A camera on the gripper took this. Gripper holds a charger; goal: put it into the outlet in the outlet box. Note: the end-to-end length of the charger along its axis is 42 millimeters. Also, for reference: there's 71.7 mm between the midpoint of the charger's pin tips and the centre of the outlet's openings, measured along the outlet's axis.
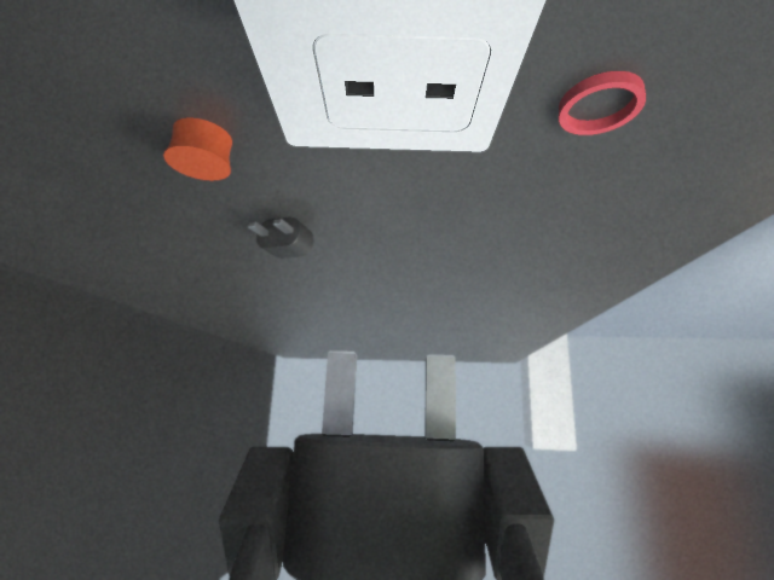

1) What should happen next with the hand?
It's lined up and straight, so push it straight in.

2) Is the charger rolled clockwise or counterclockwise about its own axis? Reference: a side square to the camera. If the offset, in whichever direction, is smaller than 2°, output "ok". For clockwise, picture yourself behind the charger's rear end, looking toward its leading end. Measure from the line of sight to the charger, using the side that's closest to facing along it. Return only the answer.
ok

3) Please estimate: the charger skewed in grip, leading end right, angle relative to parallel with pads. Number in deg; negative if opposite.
2

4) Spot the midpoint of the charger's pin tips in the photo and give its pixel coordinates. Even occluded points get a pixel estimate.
[391, 353]

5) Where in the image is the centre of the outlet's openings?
[400, 90]

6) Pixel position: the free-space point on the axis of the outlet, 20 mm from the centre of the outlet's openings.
[398, 154]

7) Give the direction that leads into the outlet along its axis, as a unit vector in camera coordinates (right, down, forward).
[0.03, -0.96, 0.27]

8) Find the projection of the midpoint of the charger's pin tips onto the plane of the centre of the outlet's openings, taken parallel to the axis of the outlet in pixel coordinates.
[399, 89]

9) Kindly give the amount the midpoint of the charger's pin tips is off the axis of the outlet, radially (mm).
0.1 mm
